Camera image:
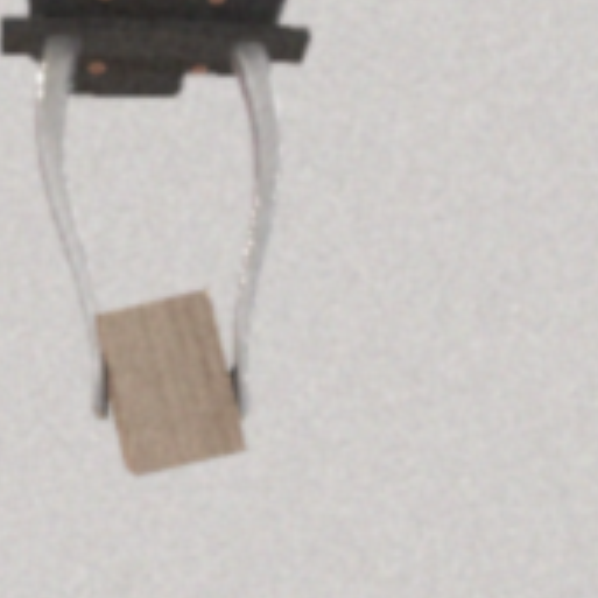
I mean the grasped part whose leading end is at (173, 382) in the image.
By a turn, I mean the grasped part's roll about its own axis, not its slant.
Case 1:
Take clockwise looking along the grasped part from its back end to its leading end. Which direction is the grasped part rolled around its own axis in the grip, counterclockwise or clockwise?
Clockwise
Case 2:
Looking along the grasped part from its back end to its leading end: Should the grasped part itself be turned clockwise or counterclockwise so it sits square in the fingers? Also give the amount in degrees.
14.1° counterclockwise
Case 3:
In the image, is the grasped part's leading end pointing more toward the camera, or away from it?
Toward
